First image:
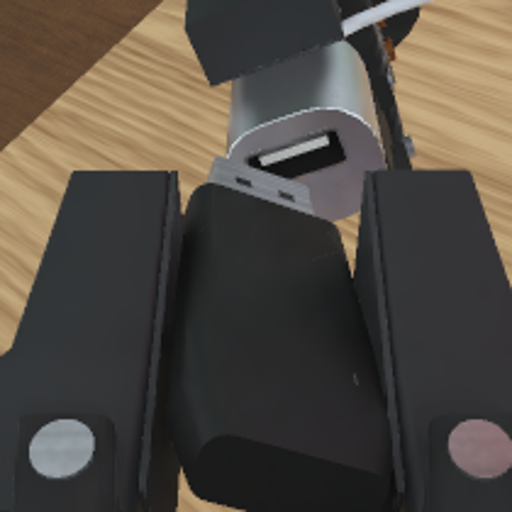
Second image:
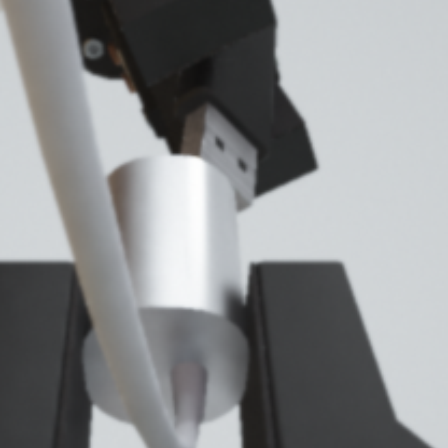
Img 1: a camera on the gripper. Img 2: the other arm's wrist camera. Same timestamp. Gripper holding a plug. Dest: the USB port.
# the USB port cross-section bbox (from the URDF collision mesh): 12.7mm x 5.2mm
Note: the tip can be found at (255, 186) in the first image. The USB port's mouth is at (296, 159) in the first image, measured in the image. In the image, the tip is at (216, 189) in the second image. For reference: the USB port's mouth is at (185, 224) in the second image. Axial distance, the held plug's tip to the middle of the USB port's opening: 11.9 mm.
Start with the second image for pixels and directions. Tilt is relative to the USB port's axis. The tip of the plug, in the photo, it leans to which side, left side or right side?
left
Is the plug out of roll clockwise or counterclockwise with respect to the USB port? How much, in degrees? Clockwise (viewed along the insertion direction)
Clockwise, 42.8°
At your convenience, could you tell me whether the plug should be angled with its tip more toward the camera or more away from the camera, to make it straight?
Toward
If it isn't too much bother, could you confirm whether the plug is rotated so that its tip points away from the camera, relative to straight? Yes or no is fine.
Yes
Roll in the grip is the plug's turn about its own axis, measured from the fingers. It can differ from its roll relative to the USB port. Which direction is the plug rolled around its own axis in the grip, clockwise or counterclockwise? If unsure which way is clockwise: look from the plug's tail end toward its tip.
Clockwise
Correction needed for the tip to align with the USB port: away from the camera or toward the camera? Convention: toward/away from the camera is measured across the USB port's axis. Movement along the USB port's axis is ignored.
Toward
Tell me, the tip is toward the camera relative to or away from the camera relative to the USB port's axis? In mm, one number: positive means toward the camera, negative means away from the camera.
-4
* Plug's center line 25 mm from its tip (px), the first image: (267, 289)
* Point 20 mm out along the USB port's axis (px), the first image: (300, 246)
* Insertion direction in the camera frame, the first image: [0.00, -0.58, 0.81]
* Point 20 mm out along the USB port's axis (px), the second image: (182, 133)
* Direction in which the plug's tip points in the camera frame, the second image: [-0.11, 0.82, -0.57]
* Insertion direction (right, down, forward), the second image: [0.00, 0.76, -0.65]
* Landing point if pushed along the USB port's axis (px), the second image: (220, 245)
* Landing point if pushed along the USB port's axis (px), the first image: (257, 138)
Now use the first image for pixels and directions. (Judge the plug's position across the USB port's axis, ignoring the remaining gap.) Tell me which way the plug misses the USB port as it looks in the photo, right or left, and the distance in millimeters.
Left, 5 millimeters
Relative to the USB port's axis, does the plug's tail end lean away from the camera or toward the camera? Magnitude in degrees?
Toward, 8.3°
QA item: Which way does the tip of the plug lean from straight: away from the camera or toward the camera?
The tip leans 8.3° away from the camera.
